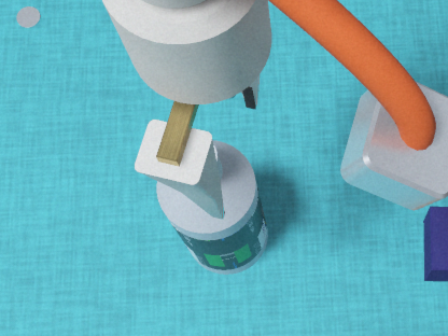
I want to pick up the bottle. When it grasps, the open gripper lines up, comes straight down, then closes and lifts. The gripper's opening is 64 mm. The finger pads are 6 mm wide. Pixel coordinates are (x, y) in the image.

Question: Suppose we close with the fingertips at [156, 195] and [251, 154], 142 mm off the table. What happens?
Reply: It's held firmly, and lifts cleanly.
